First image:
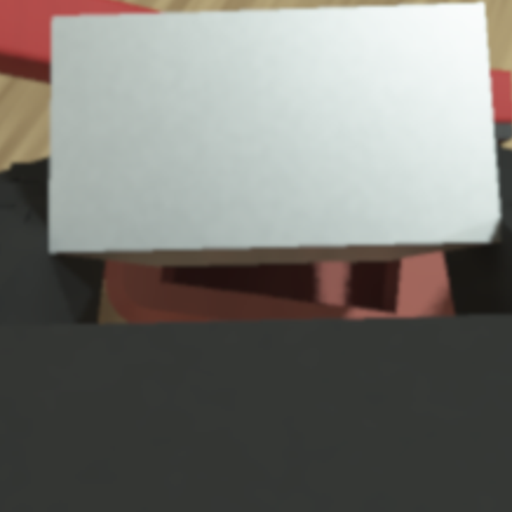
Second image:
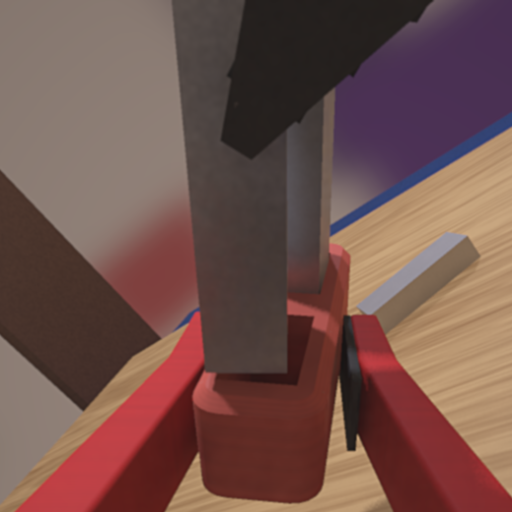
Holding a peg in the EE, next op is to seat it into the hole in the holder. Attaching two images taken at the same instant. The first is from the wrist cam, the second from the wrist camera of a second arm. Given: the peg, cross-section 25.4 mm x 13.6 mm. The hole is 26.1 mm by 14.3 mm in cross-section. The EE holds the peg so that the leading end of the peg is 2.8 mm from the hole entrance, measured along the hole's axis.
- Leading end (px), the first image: x=270, y=199
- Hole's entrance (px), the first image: x=285, y=232
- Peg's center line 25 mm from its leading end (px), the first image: x=270, y=180
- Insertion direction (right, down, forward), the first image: [0.04, 0.25, 0.97]
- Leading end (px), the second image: x=250, y=335
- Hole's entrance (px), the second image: x=269, y=344
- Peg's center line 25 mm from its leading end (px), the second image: x=245, y=202
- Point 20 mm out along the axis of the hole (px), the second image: x=267, y=245
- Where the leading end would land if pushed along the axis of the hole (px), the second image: x=251, y=348
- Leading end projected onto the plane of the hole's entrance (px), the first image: x=270, y=201
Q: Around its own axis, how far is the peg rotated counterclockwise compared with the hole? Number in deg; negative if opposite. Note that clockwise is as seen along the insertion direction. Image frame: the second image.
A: +9
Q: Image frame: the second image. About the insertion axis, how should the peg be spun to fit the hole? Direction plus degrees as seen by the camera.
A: CW 9°
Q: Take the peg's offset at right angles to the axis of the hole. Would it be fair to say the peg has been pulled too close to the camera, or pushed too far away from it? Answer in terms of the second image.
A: pulled
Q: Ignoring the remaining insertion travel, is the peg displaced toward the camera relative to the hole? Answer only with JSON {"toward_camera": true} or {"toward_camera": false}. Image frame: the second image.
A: {"toward_camera": true}
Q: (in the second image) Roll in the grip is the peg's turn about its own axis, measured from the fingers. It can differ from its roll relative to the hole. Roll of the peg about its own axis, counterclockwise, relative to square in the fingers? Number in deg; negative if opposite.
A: 0
